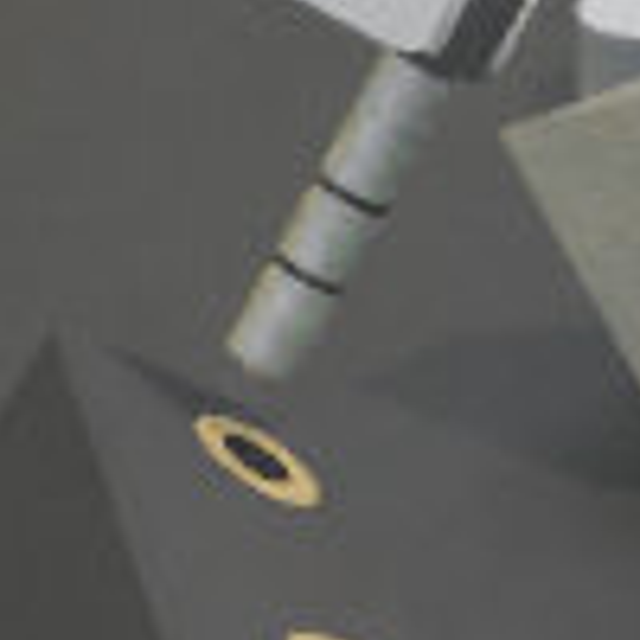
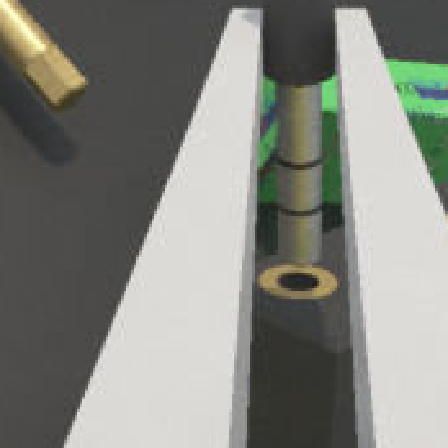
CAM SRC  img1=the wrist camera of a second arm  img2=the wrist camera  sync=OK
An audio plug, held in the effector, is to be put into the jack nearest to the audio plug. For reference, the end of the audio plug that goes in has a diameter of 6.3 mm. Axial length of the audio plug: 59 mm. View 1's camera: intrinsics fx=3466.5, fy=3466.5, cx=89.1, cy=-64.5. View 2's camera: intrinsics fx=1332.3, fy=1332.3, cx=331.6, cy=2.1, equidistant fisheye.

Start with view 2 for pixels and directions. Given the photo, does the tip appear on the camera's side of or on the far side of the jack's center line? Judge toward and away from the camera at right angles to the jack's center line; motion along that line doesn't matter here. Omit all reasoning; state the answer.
Camera's side
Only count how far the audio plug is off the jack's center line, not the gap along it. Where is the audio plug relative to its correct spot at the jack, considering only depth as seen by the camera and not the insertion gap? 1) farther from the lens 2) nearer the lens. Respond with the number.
2
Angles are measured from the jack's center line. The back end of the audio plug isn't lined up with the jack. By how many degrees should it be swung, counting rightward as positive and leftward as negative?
+3°
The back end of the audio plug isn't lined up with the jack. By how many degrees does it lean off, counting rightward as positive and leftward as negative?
-3°
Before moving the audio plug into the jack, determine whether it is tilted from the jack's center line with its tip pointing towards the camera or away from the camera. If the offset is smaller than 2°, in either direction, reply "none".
Away
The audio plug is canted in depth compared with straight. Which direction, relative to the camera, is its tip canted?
Away from the camera
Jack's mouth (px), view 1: [256, 459]
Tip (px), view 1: [255, 370]
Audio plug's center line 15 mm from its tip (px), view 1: [340, 213]
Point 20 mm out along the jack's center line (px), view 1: [385, 265]
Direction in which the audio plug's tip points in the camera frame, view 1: [-0.46, 0.88, 0.14]
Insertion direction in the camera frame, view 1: [-0.51, 0.82, 0.24]
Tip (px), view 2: [300, 259]
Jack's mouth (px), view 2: [298, 281]
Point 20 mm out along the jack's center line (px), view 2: [304, 158]
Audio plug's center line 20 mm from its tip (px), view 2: [299, 136]
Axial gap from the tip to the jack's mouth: 5.8 mm
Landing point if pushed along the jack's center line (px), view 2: [298, 294]
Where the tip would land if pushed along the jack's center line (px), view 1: [219, 426]
